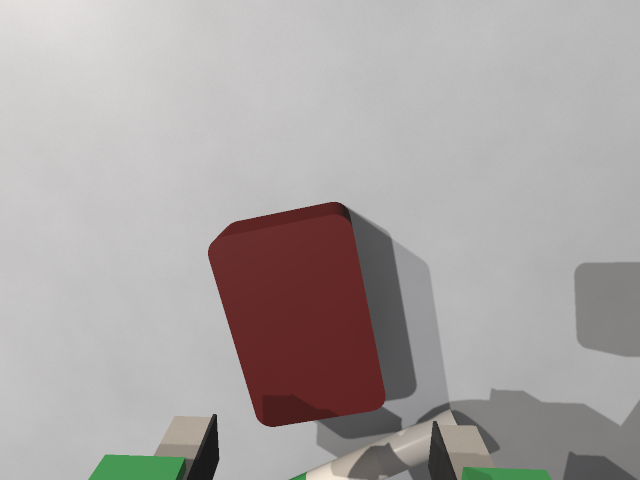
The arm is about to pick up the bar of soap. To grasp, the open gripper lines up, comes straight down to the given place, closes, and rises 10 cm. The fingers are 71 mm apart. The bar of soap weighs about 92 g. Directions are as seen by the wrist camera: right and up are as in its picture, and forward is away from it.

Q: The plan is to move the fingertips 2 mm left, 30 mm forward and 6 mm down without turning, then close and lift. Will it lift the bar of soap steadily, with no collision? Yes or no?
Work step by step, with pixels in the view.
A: Open fingertips: (231, 416) and (405, 422)
Their height above the table: 29 mm
Way in: clear.
Between the pads: nothing. They close 4 mm short of it.
Answer: No
